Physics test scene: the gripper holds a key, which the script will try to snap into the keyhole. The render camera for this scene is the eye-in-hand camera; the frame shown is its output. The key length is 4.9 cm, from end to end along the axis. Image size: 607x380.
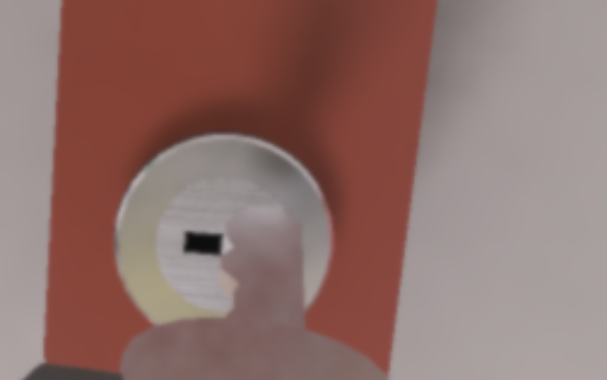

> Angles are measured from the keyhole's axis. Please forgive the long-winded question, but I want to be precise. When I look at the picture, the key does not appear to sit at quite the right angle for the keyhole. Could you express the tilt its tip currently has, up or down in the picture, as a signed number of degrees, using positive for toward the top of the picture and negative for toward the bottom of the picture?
+8.5°
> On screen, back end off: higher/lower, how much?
Lower, 8.5°
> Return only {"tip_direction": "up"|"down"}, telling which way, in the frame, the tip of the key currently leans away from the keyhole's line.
{"tip_direction": "up"}
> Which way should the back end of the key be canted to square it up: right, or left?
It should be canted right.
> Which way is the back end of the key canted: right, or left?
It's canted left.
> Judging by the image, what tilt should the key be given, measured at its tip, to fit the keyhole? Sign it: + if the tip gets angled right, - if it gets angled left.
-3.9°
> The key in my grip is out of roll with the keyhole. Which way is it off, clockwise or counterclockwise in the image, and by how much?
Clockwise, by 2.9°.
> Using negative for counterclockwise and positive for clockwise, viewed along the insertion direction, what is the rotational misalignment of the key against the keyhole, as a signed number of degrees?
+2.9°
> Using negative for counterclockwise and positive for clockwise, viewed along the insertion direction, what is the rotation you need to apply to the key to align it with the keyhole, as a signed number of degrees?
-2.9°
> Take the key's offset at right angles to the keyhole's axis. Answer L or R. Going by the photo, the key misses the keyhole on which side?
R
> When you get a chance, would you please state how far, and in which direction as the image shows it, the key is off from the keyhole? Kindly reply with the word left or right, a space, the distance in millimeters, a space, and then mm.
right 3.5 mm
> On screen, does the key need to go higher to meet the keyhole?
No
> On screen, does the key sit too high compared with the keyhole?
Yes
